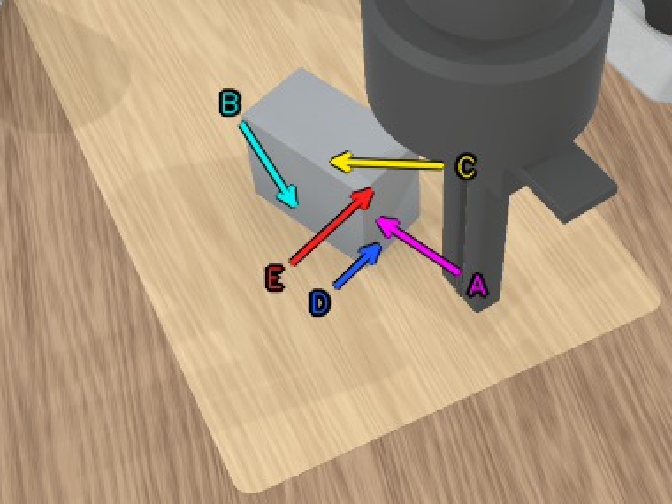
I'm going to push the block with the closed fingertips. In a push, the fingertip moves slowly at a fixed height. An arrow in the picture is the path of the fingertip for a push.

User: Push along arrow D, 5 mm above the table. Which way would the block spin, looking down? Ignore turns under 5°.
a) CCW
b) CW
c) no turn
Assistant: a
